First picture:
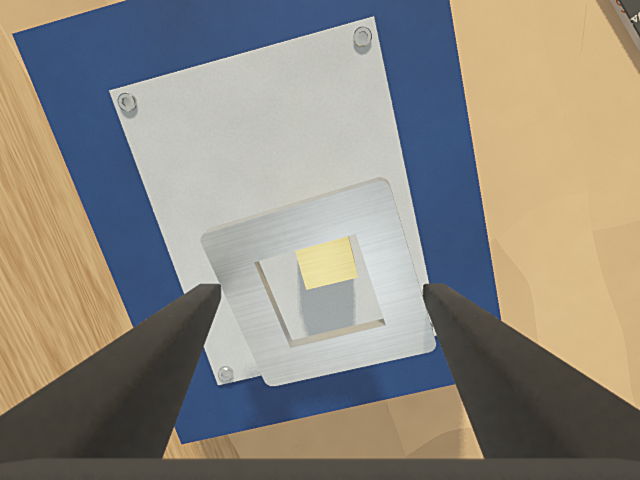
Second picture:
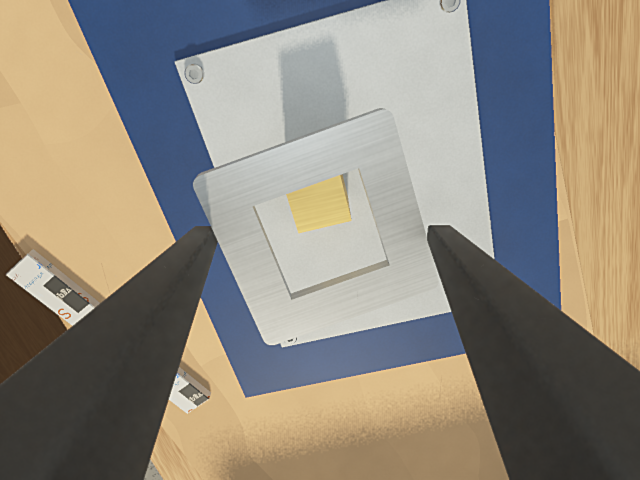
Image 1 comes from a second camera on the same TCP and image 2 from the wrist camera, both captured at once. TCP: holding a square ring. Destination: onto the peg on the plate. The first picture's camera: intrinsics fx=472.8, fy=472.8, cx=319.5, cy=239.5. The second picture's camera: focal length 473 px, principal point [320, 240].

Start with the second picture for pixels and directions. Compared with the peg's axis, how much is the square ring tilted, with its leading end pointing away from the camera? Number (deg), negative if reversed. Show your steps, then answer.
Leading end at [322, 231]
10 mm back along its center line: [325, 244]
If it were straight, that would be at [322, 247]
The difference has a component of 3.3 px towards the camera
At about 3.25 px/mm, that's 3.3 / 3.25 = 1.0 mm
Its back end leans asin(1.0 / 10) = 6° that way, so its leading end points away from the camera
Final answer: 6
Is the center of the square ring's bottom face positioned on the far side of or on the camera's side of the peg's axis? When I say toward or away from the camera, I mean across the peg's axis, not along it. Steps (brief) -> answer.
The second picture: leading end at [322, 231], peg at [317, 202]
The first picture: leading end at [322, 287], peg at [325, 259]
Let g be the gap along the axis, d the offset away from the second picture's camera, and s the offset to the right in the second picture
s ≈ 1.3 mm
In the second picture it looks 8.6 mm out along the axis: 0.38 g + 0.93 d - 0.01 s = 8.6
In the first picture it looks 8.6 mm out along the axis: 0.33 g - 0.94 d - 0.03 s = 8.6
Solving: g = 24.3 mm, d = -0.7 mm
Final answer: camera's side
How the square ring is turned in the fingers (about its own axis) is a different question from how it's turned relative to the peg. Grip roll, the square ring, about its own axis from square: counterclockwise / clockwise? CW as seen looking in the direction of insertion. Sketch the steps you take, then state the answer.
Across its leading end, its midline runs from [232, 263] to [413, 199]
Square in the fingers, that would run from [224, 235] to [416, 228]
So it's rolled about 19° counterclockwise
Final answer: counterclockwise
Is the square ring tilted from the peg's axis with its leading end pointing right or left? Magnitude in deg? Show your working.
Leading end at [322, 231]
10 mm back along its center line: [325, 244]
If it were straight, that would be at [322, 247]
The difference has a component of 3.2 px right
At about 3.66 px/mm, that's 3.2 / 3.66 = 0.9 mm
Its back end leans asin(0.9 / 10) = 5° that way, so its leading end points left
Final answer: left, 5°
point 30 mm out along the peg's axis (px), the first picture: [326, 292]
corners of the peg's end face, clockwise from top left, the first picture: [292, 240], [345, 227], [358, 277], [306, 289]
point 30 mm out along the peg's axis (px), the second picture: [317, 242]
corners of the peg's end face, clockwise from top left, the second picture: [282, 183], [338, 169], [351, 220], [298, 233]
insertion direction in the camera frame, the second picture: [0.00, -0.45, 0.89]
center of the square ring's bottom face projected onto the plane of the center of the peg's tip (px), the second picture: [321, 200]
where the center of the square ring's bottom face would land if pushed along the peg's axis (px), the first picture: [321, 260]
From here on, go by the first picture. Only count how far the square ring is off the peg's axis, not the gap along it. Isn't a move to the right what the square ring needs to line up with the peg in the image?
Yes
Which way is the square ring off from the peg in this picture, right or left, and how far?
Left, 1.3 mm
